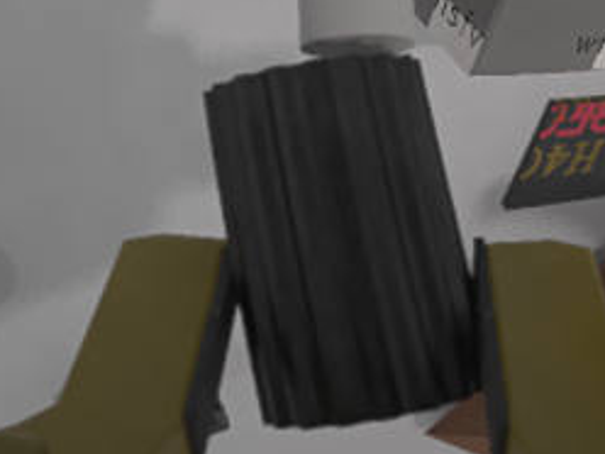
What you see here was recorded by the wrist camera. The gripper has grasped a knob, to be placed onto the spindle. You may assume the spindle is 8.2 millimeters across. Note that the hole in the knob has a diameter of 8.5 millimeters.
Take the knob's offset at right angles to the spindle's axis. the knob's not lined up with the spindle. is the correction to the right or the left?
to the right

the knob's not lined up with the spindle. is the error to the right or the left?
to the left

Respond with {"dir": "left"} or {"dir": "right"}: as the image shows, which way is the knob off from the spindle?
{"dir": "left"}

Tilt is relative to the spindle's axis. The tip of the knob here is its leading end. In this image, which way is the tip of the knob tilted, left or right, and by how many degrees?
Left, 8 degrees

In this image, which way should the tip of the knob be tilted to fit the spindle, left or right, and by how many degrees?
Right, 8 degrees

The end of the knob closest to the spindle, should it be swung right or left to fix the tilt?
It should be swung right.
